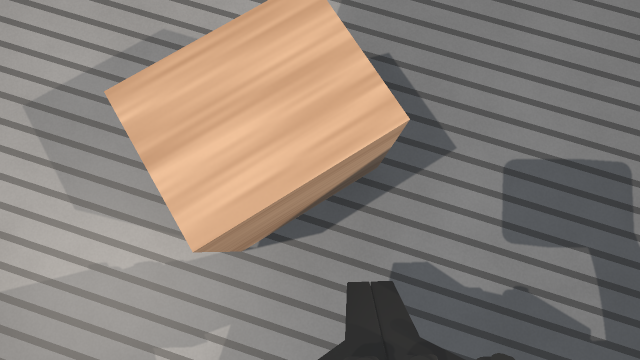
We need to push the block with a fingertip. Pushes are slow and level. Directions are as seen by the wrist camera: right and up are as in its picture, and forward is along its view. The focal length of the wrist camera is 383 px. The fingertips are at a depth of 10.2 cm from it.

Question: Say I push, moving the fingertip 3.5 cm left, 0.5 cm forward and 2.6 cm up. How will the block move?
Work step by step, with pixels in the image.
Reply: The push goes from [369, 299] to [243, 201].
In the image, it goes mostly left.
The center of mass is at [270, 137]. Projected to the push's height, it's at [268, 133].
The push's line passes below the center of mass.
Pushing left, below the center of mass, turns it clockwise.
Answer: It slides, and turns clockwise by about 25° (seen from above).
